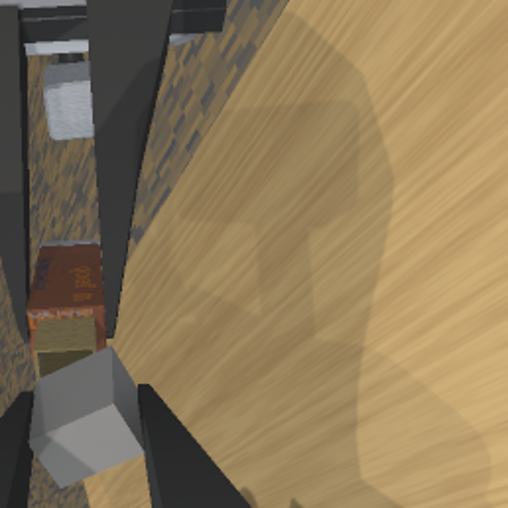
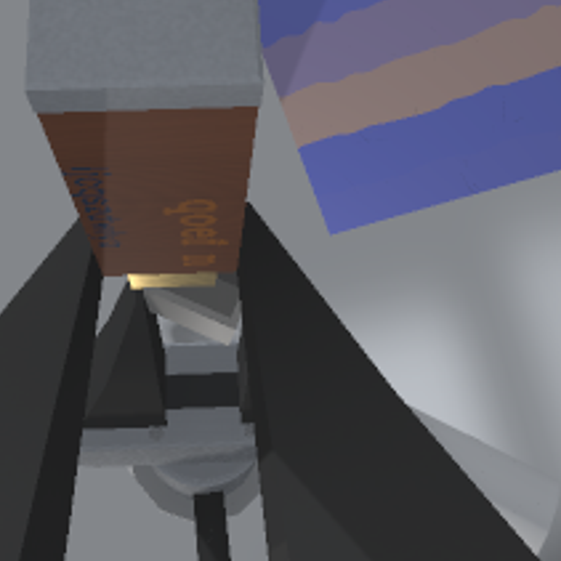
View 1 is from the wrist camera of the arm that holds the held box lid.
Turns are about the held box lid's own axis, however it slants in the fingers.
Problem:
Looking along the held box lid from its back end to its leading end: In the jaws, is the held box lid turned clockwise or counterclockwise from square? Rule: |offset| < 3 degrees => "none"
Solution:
Counterclockwise
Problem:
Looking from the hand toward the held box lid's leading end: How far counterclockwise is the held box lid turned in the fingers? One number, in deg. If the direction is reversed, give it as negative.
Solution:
25
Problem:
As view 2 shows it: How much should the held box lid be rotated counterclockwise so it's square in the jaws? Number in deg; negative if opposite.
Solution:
25
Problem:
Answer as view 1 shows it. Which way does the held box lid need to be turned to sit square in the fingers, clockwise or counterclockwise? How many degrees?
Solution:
Clockwise, 25 degrees
